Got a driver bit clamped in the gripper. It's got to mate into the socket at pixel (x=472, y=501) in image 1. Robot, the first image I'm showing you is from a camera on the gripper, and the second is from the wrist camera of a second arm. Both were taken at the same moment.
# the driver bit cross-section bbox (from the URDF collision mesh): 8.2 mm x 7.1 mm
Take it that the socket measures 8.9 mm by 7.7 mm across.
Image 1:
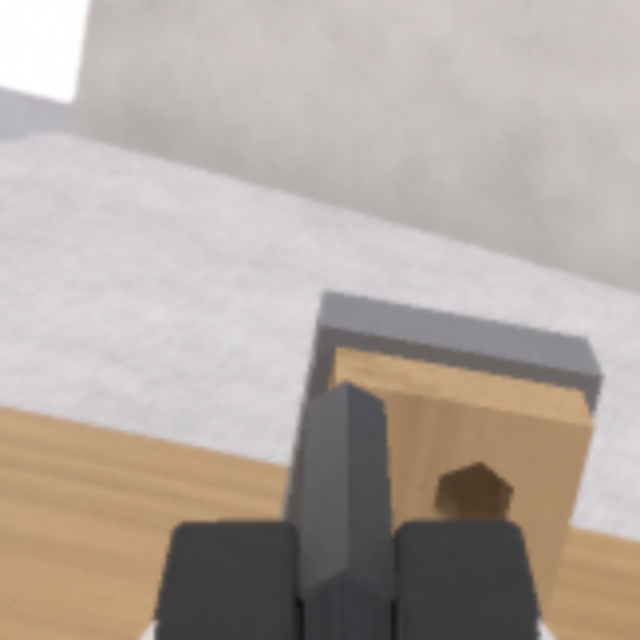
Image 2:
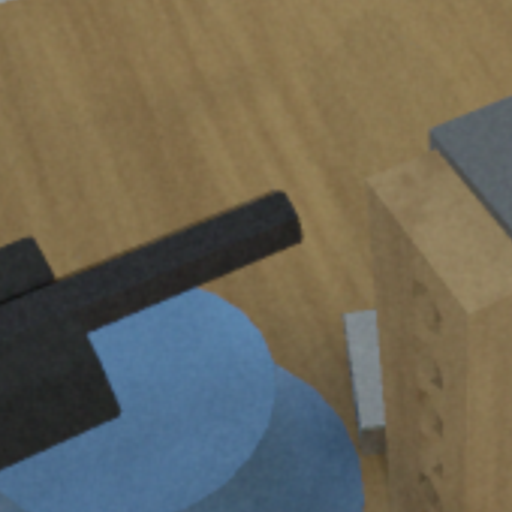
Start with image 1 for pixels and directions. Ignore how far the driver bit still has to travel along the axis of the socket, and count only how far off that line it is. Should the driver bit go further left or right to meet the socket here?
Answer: right
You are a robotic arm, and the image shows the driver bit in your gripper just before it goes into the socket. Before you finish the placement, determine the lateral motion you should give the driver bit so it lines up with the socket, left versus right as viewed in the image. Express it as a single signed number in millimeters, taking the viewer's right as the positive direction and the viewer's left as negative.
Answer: +11.4 mm
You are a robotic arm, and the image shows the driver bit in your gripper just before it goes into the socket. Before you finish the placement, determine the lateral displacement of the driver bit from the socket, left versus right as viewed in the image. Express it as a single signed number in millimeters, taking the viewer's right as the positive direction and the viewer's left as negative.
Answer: -11.4 mm
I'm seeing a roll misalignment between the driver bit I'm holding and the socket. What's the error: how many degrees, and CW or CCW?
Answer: 11° CCW
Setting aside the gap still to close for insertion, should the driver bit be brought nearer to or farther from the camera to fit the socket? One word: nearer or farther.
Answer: farther
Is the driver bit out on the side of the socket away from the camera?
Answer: No
